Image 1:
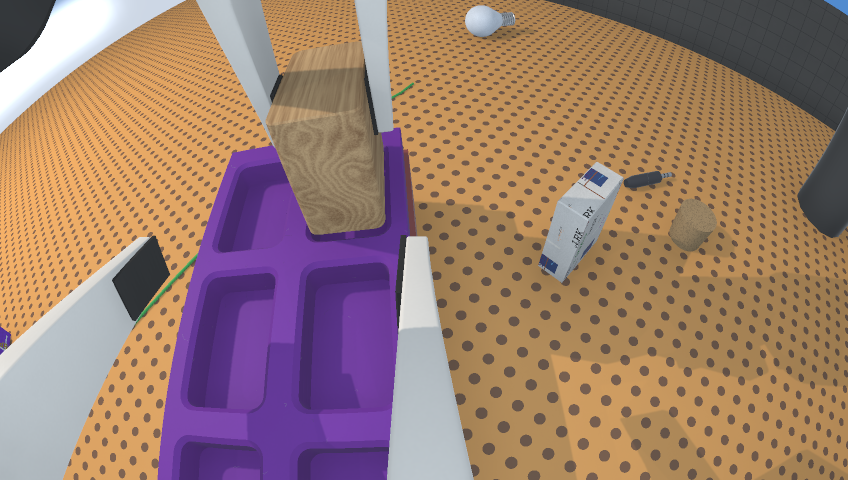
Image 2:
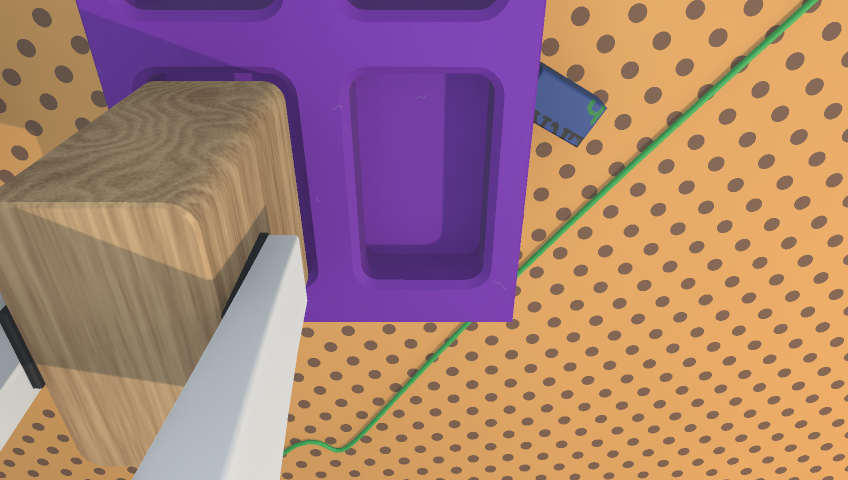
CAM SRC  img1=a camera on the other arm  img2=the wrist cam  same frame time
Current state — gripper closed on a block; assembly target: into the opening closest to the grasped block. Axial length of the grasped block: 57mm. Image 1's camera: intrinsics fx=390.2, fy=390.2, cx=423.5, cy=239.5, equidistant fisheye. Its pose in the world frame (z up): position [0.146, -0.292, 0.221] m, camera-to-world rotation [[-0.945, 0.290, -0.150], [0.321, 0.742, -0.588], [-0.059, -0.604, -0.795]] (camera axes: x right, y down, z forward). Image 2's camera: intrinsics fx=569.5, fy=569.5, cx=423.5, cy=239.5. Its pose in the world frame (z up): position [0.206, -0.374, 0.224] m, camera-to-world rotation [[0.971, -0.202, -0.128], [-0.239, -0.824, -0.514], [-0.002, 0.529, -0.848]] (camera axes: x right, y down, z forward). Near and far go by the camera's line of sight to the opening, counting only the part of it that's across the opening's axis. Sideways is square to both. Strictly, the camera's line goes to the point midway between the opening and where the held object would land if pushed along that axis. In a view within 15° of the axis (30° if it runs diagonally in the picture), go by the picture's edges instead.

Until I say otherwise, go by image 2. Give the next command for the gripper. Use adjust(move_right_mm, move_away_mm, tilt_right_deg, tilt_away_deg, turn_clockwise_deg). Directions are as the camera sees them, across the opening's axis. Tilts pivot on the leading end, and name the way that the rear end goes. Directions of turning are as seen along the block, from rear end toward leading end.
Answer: adjust(-0.1, -0.2, 0, 0, 0)
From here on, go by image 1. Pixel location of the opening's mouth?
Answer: [349, 187]
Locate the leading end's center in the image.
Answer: [349, 184]
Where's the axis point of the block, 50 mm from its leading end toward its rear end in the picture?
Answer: [325, 92]
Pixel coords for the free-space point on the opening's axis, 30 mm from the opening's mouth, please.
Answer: [335, 136]
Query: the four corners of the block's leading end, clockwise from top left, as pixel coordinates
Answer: [322, 151], [382, 143], [384, 227], [310, 235]
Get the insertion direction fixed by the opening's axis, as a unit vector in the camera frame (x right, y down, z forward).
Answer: [0.06, 0.60, 0.79]
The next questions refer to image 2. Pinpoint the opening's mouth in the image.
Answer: [233, 190]
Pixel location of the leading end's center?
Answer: [232, 194]
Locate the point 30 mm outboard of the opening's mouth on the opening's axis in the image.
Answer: [191, 257]
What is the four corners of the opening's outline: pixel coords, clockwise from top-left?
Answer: [135, 75], [286, 75], [312, 283], [191, 283]
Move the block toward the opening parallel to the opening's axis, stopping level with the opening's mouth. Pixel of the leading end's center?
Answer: [233, 191]
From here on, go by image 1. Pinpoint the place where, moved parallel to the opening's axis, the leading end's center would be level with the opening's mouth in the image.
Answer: [349, 186]
